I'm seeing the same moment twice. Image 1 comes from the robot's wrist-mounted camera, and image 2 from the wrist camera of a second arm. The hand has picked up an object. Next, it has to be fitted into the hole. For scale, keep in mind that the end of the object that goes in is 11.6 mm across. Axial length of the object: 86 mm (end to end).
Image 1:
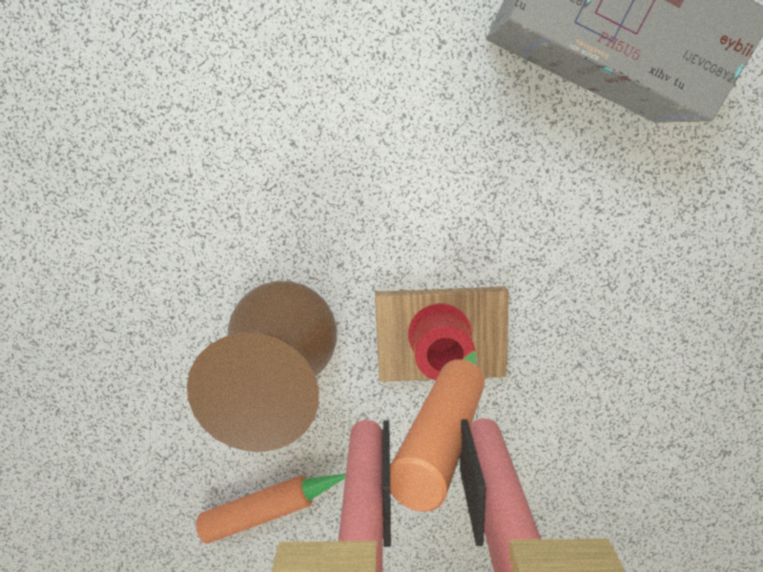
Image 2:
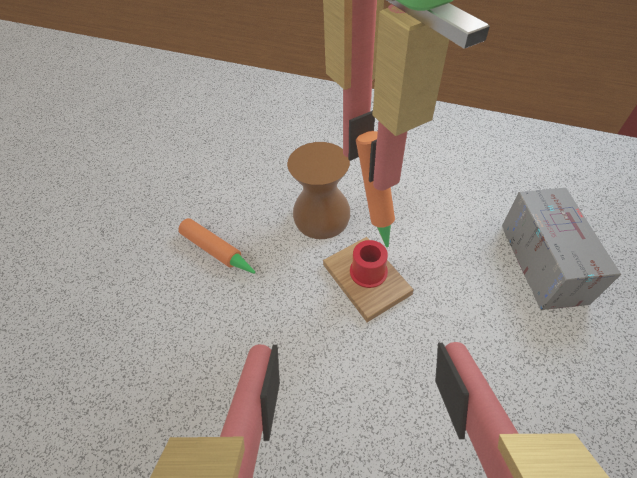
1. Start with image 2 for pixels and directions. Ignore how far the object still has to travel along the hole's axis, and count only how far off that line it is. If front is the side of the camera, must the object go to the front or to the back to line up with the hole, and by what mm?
To the back, 3 mm.
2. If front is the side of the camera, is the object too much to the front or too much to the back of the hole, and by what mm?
Too much to the front, 3 mm.
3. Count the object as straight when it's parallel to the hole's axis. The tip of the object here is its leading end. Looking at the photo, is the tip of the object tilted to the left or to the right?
To the right.
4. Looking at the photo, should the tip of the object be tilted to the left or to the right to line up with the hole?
To the left.
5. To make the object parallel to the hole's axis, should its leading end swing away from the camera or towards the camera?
Away
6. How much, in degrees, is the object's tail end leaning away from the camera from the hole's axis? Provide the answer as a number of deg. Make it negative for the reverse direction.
14
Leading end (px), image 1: [473, 354]
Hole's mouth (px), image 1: [445, 354]
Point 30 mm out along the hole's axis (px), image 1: [453, 386]
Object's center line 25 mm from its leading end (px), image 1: [461, 381]
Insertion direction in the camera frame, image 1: [0.01, -0.29, 0.96]
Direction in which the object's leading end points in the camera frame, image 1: [0.33, -0.29, 0.90]
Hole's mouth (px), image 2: [370, 253]
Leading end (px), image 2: [387, 246]
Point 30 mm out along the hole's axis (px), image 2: [372, 229]
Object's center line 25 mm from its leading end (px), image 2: [382, 218]
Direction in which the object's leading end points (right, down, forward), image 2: [0.22, 0.78, 0.59]
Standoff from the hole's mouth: 15 mm
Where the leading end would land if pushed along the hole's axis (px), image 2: [385, 258]
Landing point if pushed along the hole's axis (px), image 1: [467, 339]
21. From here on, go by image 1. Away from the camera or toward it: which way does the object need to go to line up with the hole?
away
